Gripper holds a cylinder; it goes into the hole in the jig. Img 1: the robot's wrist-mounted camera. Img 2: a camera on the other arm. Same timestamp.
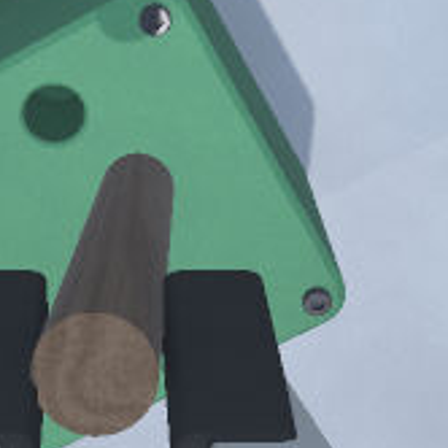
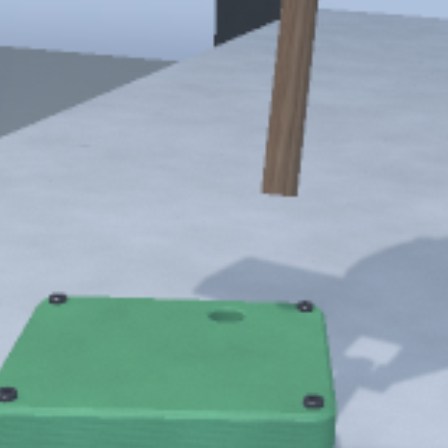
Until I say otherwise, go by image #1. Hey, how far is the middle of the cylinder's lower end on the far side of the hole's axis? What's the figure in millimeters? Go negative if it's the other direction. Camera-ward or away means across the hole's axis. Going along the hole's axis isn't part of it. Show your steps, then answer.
Image #1: tip at (137, 188), hole at (54, 115)
Image #2: tip at (279, 195), hole at (226, 314)
Let g be the gap along the axis, d the offset away from image #1's camera, and s the offset to the right in image #1
s ≈ 12.3 mm
In image #1 it looks 8.6 mm out along the axis: 0.37 g + 0.93 d - 0.08 s = 8.6
In image #2 it looks 31.3 mm out along the axis: 0.92 g - 0.32 d - 0.21 s = 31.3
Solving: g = 35.5 mm, d = -3.8 mm
Answer: -3.8
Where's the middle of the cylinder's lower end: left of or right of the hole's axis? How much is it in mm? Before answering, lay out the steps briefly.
Tip at (137, 188), hole at (54, 115)
Gap along the axis ≈ 35.4 mm
Pushed straight in, it lands at (132, 95)
Its miss has a component of 78.1 px right
Scale that way ≈ 6.32 px/mm
Offset = 78.1 / 6.32 = 12.4 mm
Answer: right, 12.4 mm
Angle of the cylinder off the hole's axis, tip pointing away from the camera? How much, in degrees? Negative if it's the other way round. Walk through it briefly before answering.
Tip at (137, 188)
50 mm back along its center line: (115, 283)
If it were straight, that would be at (149, 402)
The difference has a component of 108.9 px toward the camera
At about 8.98 px/mm, that's 108.9 / 8.98 = 12.1 mm
Its back end leans asin(12.1 / 50) = 14° that way, so its tip points away from the camera
Answer: 14
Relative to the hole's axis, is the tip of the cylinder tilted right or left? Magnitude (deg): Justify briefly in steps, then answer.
Tip at (137, 188)
50 mm back along its center line: (115, 283)
If it were straight, that would be at (149, 402)
The difference has a component of 37.8 px left
At about 10.41 px/mm, that's 37.8 / 10.41 = 3.6 mm
Its back end leans asin(3.6 / 50) = 4° that way, so its tip points right
Answer: right, 4 degrees
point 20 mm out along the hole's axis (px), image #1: (49, 165)
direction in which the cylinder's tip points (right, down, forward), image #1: [0.07, -0.17, 0.98]
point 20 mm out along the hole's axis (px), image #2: (229, 244)
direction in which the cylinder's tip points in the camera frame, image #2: [-0.11, 0.99, -0.03]
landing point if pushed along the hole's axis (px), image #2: (272, 320)
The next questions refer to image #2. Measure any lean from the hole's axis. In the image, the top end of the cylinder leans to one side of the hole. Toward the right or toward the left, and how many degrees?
Toward the right, 4°
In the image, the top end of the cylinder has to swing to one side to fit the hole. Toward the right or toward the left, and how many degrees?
Toward the left, 4°
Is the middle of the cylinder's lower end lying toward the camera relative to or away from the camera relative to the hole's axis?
toward
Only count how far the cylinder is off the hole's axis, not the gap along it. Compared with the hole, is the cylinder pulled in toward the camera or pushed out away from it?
Pulled in
